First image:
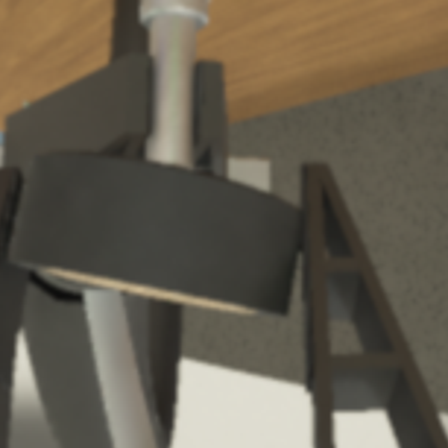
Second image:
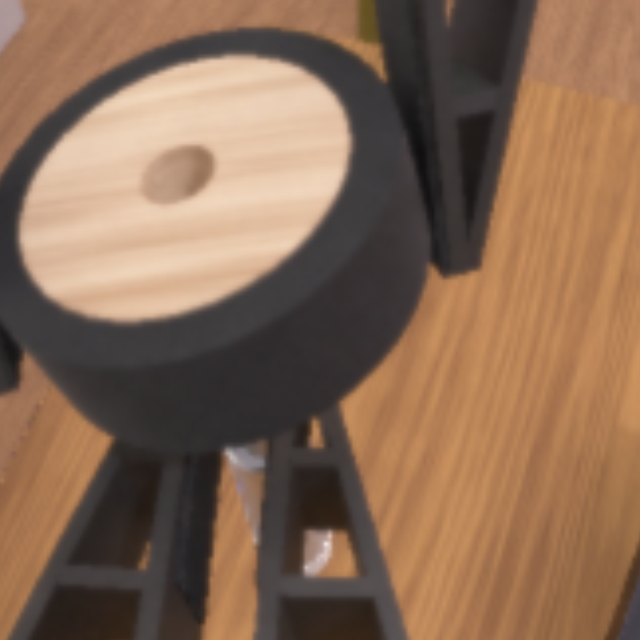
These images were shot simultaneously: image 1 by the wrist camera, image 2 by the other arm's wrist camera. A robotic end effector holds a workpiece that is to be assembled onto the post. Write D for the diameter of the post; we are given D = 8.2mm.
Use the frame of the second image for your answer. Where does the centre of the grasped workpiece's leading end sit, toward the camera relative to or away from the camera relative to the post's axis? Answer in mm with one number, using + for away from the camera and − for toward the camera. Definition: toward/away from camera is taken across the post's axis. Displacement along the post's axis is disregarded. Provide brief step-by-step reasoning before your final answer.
The second image: leading end at x=230, y=275, post at x=240, y=317
The first image: leading end at x=167, y=190, post at x=169, y=167
Let g be the gap along the axis, d the offset away from the second image's camera, and s the offset to the right in the second image
s ≈ -0.1 mm
In the second image it looks 5.1 mm out along the axis: 0.61 g + 0.79 d = 5.1
In the first image it looks 3.9 mm out along the axis: 0.98 g - 0.19 d - 0.02 s = 3.9
Solving: g = 4.5 mm, d = 2.9 mm
Answer: 2.9
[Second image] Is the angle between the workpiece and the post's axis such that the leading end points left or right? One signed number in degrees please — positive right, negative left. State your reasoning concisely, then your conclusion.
Leading end at x=230, y=275
10 mm back along its center line: x=201, y=220
If it were straight, that would be at x=218, y=217
The difference has a component of 17.3 px left
At about 9.14 px/mm, that's 17.3 / 9.14 = 1.9 mm
Its rear end leans asin(1.9 / 10) = 11° that way, so its leading end points right
Answer: 11
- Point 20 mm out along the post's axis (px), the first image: x=169, y=282
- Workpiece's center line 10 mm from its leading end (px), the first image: x=155, y=248
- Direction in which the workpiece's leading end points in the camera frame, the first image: [0.16, -0.96, 0.22]
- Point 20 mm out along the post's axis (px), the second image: x=215, y=201
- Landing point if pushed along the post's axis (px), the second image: x=235, y=299
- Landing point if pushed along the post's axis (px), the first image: x=167, y=164
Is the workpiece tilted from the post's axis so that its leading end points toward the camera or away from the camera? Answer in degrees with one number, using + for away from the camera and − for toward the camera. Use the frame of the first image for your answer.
1
